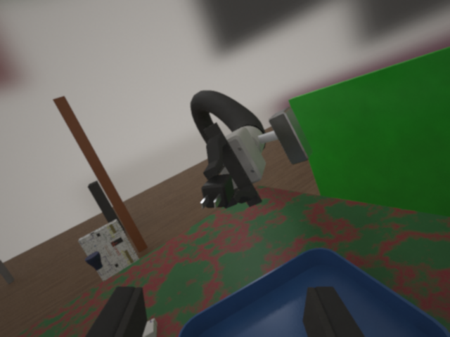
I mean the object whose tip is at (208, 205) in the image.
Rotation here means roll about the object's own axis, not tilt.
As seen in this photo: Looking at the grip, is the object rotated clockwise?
yes
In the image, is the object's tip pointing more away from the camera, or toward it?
toward
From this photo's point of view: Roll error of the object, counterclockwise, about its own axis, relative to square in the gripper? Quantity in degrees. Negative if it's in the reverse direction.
-19
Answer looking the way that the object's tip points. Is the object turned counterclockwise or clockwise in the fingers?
counterclockwise
